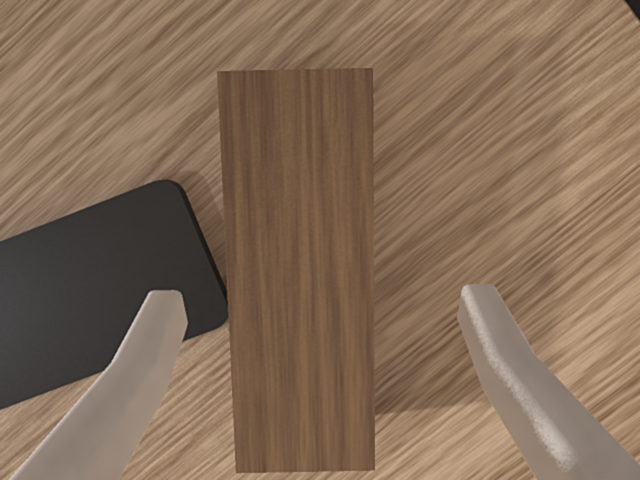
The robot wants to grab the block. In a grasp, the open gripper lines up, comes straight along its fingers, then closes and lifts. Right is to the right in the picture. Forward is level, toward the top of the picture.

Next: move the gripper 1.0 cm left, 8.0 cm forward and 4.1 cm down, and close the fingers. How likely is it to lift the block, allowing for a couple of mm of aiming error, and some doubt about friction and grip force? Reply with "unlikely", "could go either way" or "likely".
unlikely
